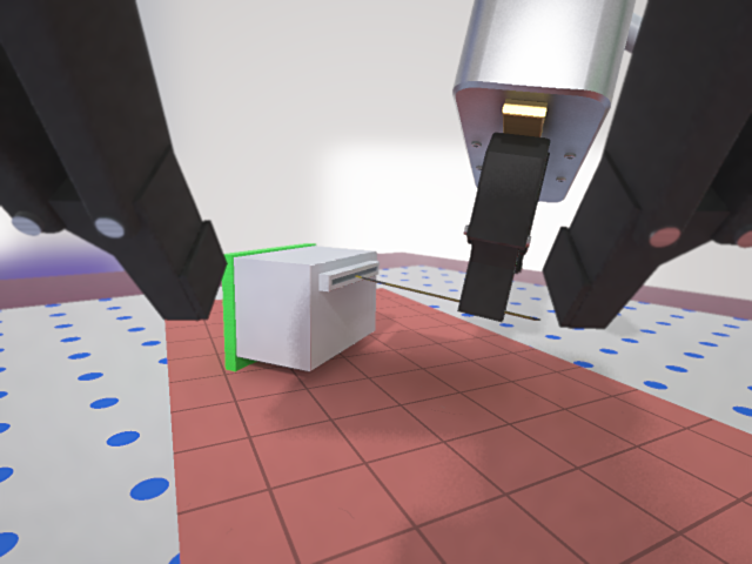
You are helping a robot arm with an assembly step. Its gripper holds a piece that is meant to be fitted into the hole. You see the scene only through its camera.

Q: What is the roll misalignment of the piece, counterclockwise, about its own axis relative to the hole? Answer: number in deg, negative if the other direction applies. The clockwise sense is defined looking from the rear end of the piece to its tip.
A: -14
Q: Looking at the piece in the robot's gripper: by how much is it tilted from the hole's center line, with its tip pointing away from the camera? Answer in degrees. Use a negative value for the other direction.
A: -6
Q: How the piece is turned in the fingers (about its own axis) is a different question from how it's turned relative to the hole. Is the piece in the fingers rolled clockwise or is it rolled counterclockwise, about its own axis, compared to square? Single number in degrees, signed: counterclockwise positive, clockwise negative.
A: 0
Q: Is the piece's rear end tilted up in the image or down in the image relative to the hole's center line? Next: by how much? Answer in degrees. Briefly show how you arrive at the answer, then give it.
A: Tip at (371, 280)
50 mm back along its center line: (462, 302)
If it were straight, that would be at (463, 290)
The difference has a component of 12.3 px down in the image
At about 1.99 px/mm, that's 12.3 / 1.99 = 6.2 mm
Its rear end leans asin(6.2 / 50) = 7° that way, so its tip points up in the image
Answer: 7° down
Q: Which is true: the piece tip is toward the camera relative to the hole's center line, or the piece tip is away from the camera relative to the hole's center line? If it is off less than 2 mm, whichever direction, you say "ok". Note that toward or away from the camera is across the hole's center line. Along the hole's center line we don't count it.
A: ok
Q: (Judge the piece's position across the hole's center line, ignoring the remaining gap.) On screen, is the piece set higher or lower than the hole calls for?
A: lower
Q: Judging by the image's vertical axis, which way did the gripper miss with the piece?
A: Down
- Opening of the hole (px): (357, 274)
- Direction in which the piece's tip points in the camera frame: [-0.93, -0.22, 0.30]
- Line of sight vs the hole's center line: 64°
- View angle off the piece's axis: 72°
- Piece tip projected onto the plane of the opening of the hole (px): (356, 279)
